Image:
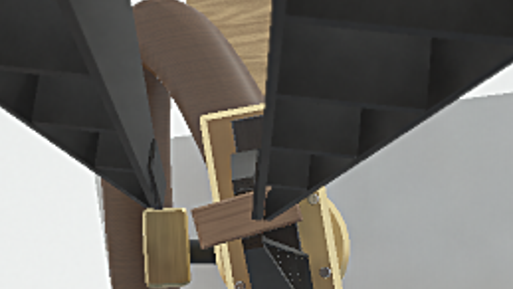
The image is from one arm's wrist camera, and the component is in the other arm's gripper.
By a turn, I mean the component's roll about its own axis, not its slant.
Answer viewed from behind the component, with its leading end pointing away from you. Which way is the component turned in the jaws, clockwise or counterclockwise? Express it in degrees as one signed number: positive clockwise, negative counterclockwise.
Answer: 6

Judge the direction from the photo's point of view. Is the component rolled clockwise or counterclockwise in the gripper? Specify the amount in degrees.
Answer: counterclockwise, 6°

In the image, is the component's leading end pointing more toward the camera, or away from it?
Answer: toward

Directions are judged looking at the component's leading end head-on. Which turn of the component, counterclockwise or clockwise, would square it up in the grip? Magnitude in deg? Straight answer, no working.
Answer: clockwise, 6°
